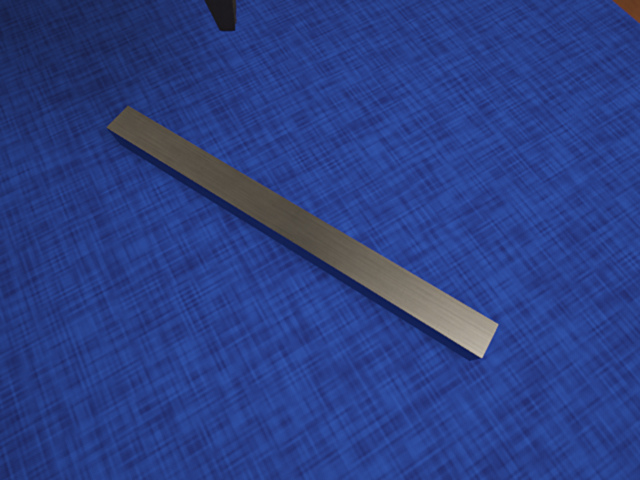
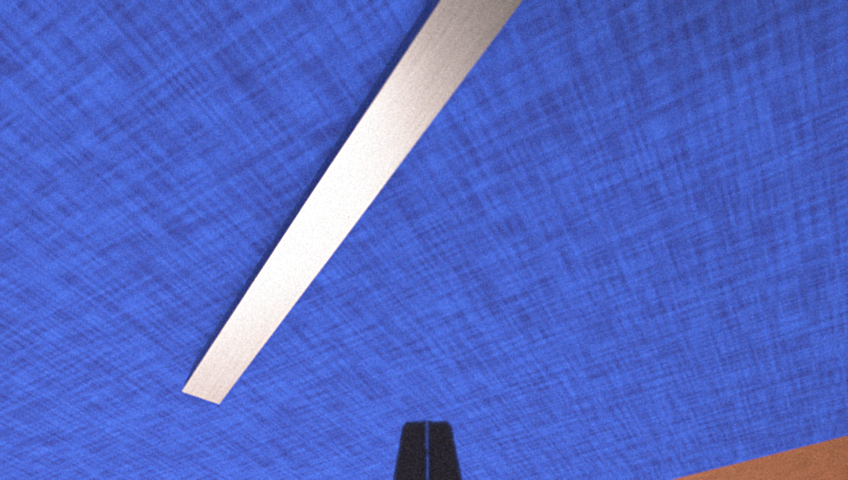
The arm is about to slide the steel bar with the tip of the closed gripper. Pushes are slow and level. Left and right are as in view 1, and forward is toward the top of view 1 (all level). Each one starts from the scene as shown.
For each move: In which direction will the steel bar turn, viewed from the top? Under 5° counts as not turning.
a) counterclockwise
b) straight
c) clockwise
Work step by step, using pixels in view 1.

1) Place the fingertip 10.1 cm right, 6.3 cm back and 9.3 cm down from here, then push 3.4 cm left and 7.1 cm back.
Center of mass: [284, 222]
Path: [455, 265] to [397, 415]
Looking along the push, its line passes 9.0 cm left of the center of mass.
Pushing on the left turns it clockwise.
Answer: c

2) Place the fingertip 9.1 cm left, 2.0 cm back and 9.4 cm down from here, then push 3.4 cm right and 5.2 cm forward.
Center of mass: [284, 222]
Path: [99, 194] to [171, 116]
Looking along the push, its line passes 9.7 cm left of the center of mass.
Pushing on the left turns it clockwise.
Answer: c

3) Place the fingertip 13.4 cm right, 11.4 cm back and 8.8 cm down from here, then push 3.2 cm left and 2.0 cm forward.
Center of mass: [284, 222]
Path: [543, 368] to [467, 324]
The line of the push goes through the center of mass.
That leaves almost no lever to turn it.
Answer: b

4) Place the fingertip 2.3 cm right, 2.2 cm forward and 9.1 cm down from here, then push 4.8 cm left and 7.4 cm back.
Center of mass: [284, 222]
Path: [305, 125] to [211, 244]
Looking along the push, its line passes 2.4 cm right of the center of mass.
Pushing on the right turns it counterclockwise.
Answer: a

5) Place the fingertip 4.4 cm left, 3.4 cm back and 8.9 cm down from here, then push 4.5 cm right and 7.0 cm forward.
Center of mass: [284, 222]
Path: [177, 212] to [268, 104]
Looking along the push, its line passes 5.0 cm left of the center of mass.
Pushing on the left turns it clockwise.
Answer: c

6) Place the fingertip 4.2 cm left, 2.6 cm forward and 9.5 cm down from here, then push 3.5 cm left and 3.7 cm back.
Center of mass: [284, 222]
Path: [198, 125] to [129, 180]
Looking along the push, its line passes 8.4 cm right of the center of mass.
Pushing on the right turns it counterclockwise.
Answer: a
